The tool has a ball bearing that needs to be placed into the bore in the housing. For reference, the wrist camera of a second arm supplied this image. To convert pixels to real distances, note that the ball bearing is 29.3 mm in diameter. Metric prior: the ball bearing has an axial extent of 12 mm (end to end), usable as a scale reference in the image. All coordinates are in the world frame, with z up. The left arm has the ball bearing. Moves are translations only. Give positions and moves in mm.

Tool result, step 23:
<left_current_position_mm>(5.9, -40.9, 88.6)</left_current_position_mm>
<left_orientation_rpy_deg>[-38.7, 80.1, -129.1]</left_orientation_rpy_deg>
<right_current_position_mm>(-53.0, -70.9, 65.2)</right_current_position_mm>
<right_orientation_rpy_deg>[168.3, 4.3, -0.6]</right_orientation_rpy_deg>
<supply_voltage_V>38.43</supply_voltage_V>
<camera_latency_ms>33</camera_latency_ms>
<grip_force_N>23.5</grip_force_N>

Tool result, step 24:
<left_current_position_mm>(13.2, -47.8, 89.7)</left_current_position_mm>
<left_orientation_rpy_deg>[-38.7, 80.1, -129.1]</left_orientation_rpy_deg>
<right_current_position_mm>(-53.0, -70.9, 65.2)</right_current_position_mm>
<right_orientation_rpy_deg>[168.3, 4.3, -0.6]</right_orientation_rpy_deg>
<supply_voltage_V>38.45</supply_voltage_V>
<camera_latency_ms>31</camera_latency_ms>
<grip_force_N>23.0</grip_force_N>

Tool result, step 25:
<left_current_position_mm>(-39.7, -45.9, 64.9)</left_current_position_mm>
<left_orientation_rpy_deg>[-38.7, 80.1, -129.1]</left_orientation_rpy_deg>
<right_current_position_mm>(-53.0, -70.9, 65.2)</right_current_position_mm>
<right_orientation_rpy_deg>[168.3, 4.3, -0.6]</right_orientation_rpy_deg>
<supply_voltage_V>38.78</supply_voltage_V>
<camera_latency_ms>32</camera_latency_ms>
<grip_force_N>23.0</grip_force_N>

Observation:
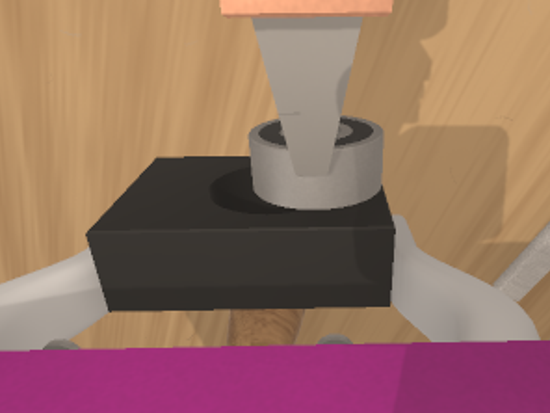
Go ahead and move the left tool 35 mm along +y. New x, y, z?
(-39.7, -10.9, 64.9)
